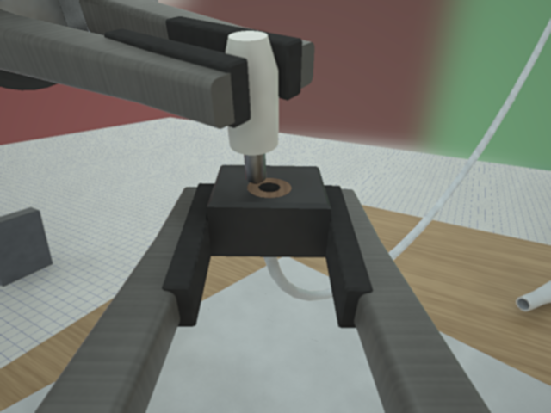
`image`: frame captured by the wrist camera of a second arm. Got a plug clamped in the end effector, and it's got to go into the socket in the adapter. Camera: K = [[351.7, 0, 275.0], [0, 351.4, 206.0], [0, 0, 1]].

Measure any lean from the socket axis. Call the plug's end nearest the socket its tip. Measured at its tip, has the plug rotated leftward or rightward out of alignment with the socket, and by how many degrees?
Rightward, 2°
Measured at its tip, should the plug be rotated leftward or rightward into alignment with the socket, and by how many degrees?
Leftward, 2°
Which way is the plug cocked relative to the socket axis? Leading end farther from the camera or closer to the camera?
Farther
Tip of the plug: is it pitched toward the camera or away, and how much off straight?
Away, 10°
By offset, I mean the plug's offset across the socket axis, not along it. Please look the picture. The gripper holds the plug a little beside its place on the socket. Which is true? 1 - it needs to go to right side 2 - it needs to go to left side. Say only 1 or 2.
1
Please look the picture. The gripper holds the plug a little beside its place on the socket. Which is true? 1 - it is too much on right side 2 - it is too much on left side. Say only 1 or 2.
2
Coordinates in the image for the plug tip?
[256, 179]
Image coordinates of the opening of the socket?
[269, 187]
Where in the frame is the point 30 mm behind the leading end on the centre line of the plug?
[249, 61]
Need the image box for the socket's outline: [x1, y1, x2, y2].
[258, 182, 280, 192]
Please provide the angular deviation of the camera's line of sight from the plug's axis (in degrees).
56 degrees
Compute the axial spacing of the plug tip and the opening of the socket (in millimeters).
2 mm
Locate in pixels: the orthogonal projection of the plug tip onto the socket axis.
[269, 180]
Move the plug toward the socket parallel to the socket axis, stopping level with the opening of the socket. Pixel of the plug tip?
[256, 187]
